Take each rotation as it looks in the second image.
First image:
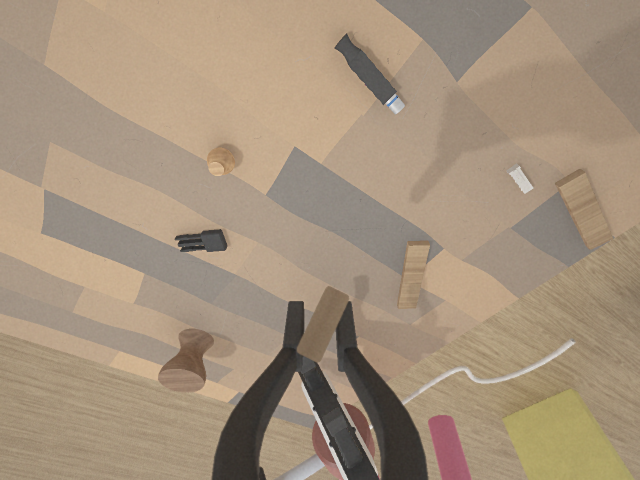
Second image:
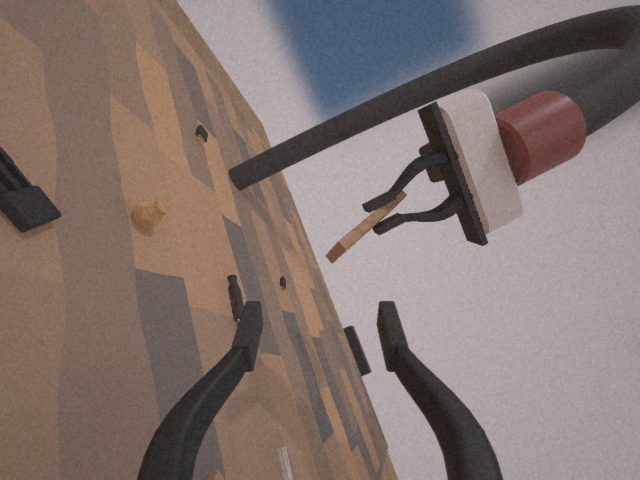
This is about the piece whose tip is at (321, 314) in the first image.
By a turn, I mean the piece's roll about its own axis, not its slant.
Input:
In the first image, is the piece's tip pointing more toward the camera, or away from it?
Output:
Away

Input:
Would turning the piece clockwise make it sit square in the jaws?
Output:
Yes

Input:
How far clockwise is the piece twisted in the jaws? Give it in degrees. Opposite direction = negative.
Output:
-26
